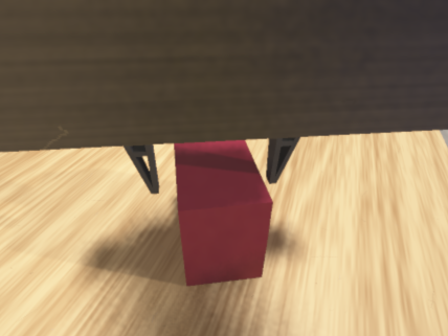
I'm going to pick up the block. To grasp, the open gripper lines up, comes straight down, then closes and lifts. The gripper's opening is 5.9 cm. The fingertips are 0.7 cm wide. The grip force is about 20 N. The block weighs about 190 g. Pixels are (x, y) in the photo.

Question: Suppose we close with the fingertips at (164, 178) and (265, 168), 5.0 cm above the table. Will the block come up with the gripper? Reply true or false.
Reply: true
